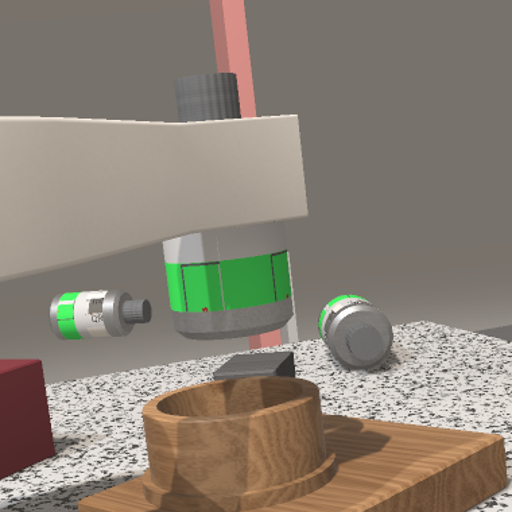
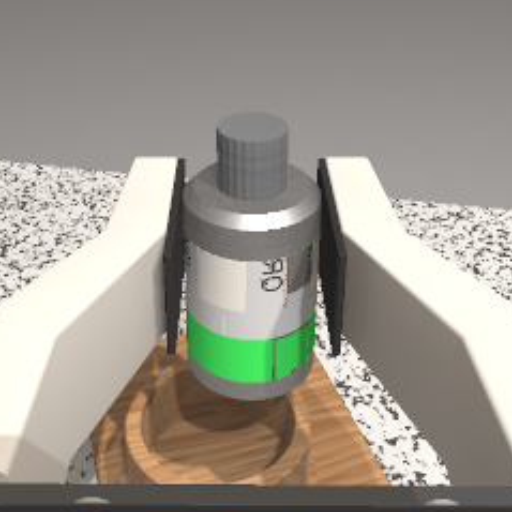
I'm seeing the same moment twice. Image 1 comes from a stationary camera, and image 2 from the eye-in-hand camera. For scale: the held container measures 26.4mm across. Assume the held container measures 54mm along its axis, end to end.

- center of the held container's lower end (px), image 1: (234, 329)
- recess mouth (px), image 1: (230, 396)
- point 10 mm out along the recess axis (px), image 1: (225, 353)
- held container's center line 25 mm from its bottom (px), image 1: (221, 215)
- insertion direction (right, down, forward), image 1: [0.11, 0.98, 0.15]
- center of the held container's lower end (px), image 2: (250, 360)
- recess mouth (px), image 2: (217, 418)
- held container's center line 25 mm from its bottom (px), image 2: (251, 260)
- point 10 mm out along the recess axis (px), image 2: (217, 382)
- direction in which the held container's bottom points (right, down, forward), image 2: [0.00, 0.92, 0.39]
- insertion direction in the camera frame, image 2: [0.00, 0.92, 0.39]
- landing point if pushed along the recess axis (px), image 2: (249, 419)
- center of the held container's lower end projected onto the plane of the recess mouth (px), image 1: (243, 401)
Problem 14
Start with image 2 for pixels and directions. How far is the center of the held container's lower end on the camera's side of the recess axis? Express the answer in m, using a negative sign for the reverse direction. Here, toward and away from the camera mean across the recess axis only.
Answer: 0.0004
